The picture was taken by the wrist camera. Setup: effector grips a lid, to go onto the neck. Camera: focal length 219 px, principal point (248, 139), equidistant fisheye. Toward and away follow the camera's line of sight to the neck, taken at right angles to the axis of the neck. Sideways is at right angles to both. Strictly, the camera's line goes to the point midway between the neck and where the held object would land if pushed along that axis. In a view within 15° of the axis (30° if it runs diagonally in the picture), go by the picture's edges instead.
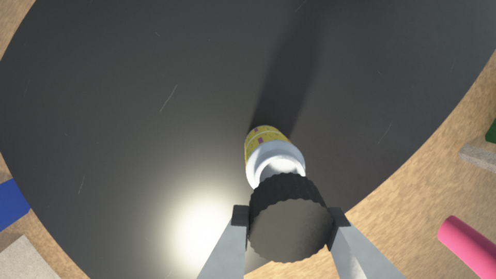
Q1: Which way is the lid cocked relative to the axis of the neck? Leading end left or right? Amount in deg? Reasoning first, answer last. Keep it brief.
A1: Leading end at (284, 204)
20 mm back along its center line: (289, 225)
If it were straight, that would be at (291, 222)
The difference has a component of 3.2 px left
At about 1.97 px/mm, that's 3.2 / 1.97 = 1.6 mm
Its rear end leans asin(1.6 / 20) = 5° that way, so its leading end points right
Answer: Right, 5°
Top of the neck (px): (280, 179)
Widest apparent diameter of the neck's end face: 50 px
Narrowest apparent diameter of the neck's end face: 45 px
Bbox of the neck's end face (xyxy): [255, 155, 304, 201]
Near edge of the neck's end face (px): (271, 157)
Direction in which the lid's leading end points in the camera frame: [0.02, -0.28, 0.96]
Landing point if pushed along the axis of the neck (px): (277, 184)
